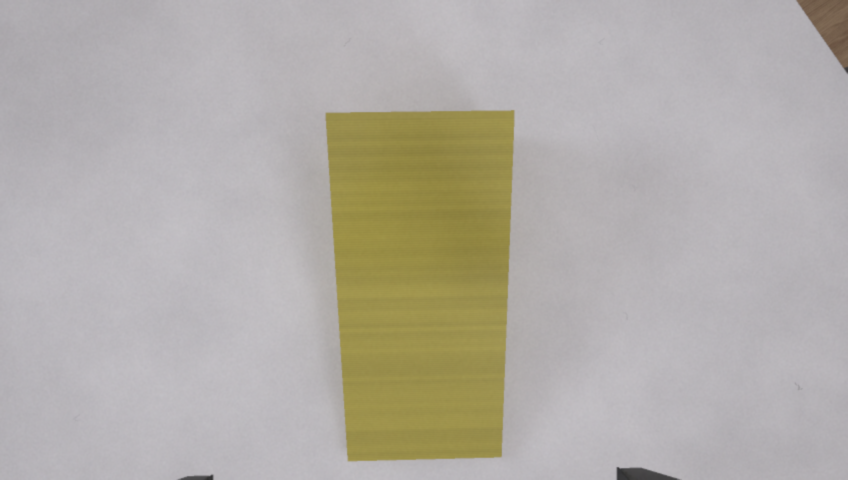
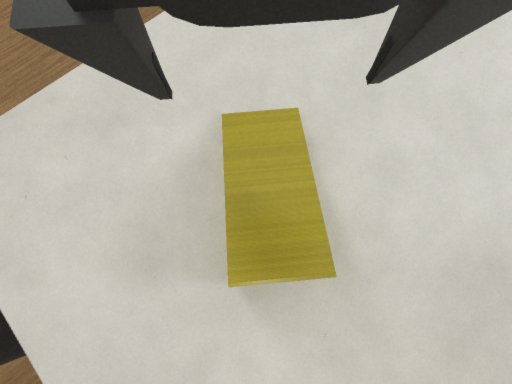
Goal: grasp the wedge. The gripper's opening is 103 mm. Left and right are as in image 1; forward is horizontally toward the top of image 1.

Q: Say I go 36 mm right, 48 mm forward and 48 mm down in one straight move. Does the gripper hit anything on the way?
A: Yes.
